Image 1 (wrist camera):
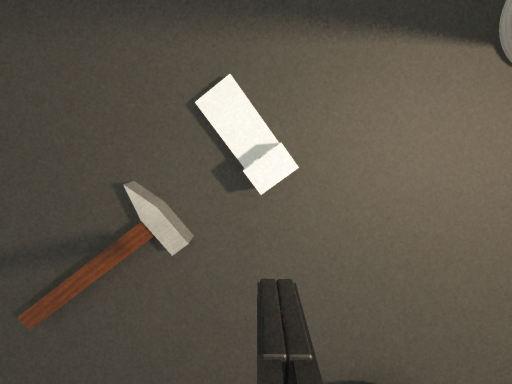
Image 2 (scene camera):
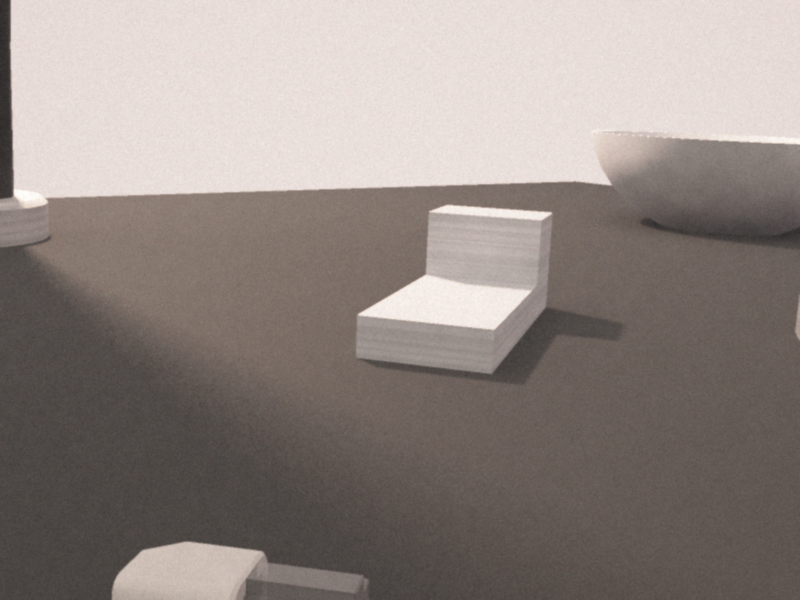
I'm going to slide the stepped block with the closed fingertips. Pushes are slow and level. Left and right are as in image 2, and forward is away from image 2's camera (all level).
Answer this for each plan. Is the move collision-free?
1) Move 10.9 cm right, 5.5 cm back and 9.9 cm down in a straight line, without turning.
Yes
